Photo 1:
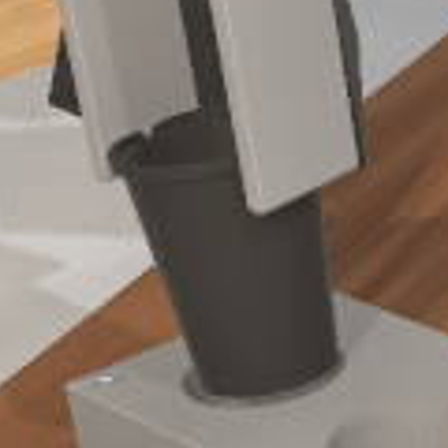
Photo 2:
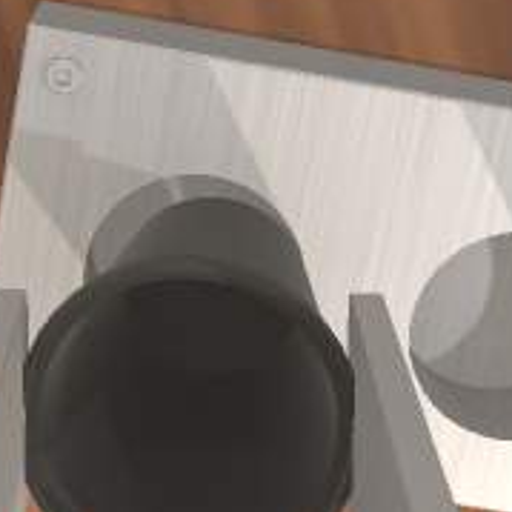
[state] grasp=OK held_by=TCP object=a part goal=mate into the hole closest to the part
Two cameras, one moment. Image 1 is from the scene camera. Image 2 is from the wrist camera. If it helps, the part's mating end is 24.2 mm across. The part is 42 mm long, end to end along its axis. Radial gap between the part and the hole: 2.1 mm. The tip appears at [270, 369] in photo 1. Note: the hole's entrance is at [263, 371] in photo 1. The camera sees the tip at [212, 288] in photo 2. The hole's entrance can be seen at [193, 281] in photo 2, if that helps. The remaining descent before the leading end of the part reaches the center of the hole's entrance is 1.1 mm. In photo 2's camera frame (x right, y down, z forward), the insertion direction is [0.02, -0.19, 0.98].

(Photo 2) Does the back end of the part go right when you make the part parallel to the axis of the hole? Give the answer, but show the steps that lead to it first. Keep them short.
Tip at [212, 288]
30 mm back along its center line: [195, 382]
If it were straight, that would be at [216, 384]
The difference has a component of 21.3 px left
At about 9.27 px/mm, that's 21.3 / 9.27 = 2.3 mm
Its back end leans asin(2.3 / 30) = 4° that way, so its tip points right
Answer: Yes

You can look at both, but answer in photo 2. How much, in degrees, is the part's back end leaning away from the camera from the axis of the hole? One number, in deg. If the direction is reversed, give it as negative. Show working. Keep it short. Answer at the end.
If it were straight, the part would be seen about 20° from end-on
It's seen about 20° from end-on
Its back end leans 20 - 20 = 0°
Answer: 0

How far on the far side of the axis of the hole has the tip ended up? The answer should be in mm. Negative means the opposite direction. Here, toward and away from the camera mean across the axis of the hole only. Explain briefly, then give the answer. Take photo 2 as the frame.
Photo 2: tip at [212, 288], hole at [193, 281]
Photo 1: tip at [270, 369], hole at [263, 371]
Let g be the gap along the axis, d the offset away from photo 2's camera, and s the offset to the right in photo 2
s ≈ 2.4 mm
In photo 2 it looks 0.9 mm out along the axis: 0.34 g + 0.94 d - 0.02 s = 0.9
In photo 1 it looks 0.1 mm out along the axis: 0.92 g - 0.27 d - 0.29 s = 0.1
Solving: g = 1.0 mm, d = 0.6 mm
Answer: 0.6
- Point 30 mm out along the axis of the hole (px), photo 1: [232, 206]
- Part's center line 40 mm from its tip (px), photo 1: [216, 143]
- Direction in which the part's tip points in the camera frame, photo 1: [0.17, 0.88, 0.45]
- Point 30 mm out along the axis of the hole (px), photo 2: [194, 375]
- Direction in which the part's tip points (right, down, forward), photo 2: [0.09, -0.18, 0.98]
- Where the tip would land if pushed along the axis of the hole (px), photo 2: [212, 285]
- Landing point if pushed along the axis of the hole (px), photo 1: [271, 375]
